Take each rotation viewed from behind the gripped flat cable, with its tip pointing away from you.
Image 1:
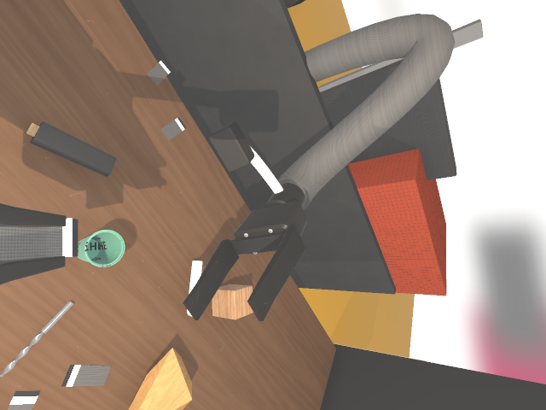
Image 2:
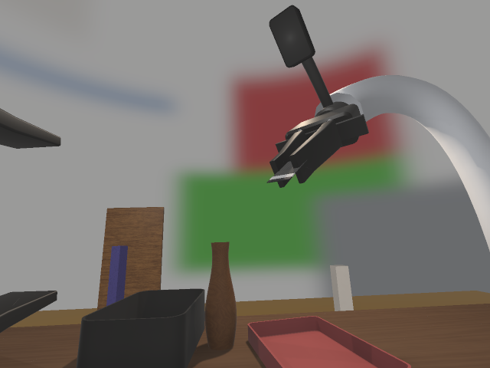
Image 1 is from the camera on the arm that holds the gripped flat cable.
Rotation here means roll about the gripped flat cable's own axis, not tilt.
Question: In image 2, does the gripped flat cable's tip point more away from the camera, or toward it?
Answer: toward

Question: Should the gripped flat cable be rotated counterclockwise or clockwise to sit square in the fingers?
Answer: clockwise
